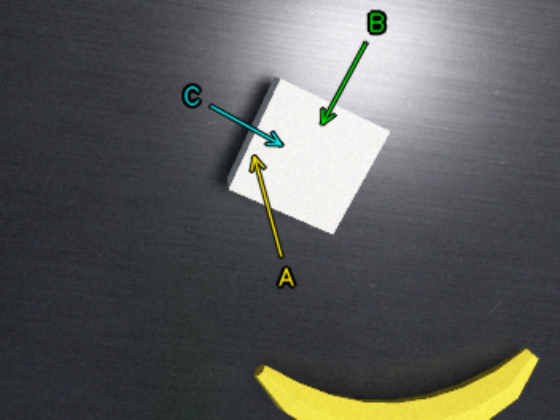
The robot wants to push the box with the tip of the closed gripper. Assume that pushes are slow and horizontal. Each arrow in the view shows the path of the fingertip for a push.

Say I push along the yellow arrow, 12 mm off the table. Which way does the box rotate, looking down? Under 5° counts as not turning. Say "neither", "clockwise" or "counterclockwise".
clockwise
